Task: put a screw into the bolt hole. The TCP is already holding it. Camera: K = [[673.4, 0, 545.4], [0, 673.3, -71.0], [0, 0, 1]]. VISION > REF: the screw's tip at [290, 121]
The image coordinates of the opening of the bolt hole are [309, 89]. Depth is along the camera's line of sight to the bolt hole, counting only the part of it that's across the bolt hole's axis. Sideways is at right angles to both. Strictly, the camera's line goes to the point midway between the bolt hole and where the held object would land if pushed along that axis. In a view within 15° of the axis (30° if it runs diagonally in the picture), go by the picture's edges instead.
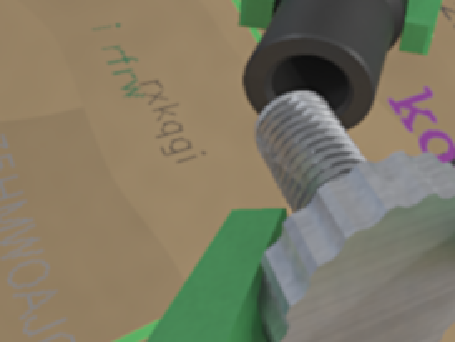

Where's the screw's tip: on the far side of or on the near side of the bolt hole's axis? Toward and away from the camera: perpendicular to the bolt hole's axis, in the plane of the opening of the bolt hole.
near side
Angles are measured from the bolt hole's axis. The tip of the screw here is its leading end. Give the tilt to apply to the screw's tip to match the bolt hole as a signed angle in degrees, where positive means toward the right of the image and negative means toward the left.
+31°
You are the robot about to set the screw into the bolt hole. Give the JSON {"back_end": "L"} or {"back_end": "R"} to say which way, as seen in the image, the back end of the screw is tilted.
{"back_end": "R"}
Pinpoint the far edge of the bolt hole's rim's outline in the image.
[297, 117]
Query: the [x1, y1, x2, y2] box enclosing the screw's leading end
[253, 90, 325, 152]
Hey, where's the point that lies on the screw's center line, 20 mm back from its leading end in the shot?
[352, 220]
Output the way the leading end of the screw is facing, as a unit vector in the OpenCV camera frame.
[-0.61, -0.36, 0.70]
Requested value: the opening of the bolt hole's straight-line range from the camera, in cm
10.7 cm
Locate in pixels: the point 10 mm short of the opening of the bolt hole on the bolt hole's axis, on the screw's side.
[289, 138]
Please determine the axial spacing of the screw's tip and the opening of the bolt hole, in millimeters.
8.5
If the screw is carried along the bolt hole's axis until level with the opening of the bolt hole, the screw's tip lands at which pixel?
[307, 81]
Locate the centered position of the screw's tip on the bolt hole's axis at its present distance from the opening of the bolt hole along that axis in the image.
[292, 130]
